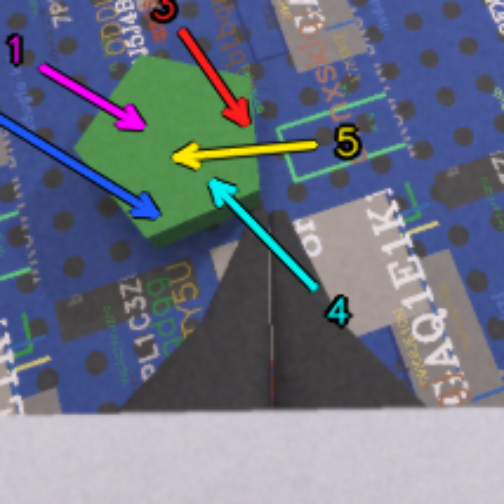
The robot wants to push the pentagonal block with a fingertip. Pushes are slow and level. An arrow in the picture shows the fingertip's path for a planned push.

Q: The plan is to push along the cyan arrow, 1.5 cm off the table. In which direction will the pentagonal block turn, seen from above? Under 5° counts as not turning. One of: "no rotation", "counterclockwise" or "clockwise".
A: no rotation
